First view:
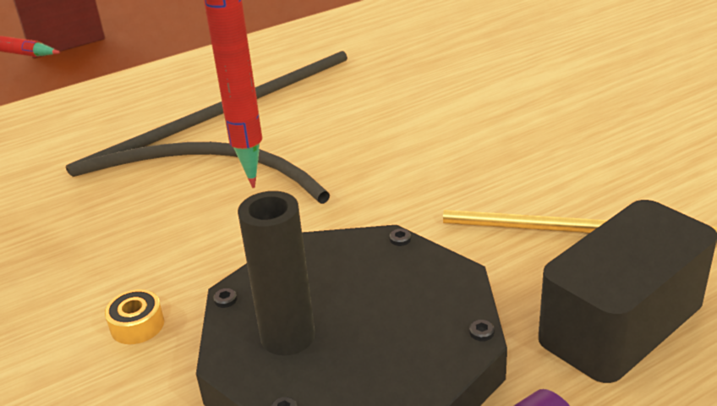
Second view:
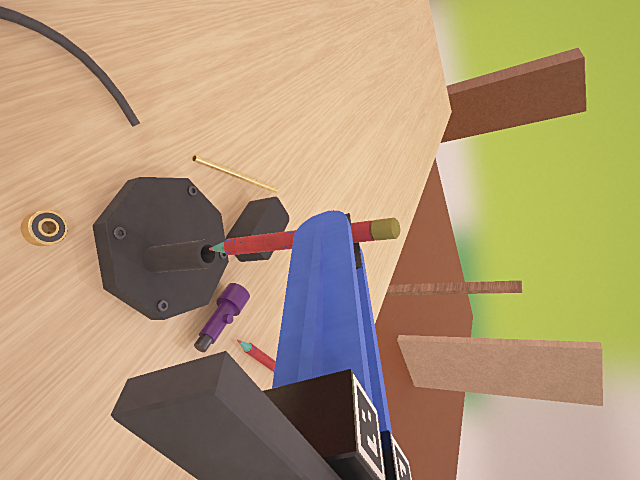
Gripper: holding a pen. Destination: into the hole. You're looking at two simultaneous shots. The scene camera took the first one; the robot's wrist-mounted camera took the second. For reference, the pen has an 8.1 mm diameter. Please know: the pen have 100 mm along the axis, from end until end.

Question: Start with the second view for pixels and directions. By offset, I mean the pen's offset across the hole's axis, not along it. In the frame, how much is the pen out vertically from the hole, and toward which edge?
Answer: 2.3 mm, toward the top edge

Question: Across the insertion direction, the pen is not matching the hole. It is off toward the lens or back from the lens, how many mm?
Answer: Toward the lens, 3.3 mm.

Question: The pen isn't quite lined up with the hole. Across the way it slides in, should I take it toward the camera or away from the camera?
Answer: away
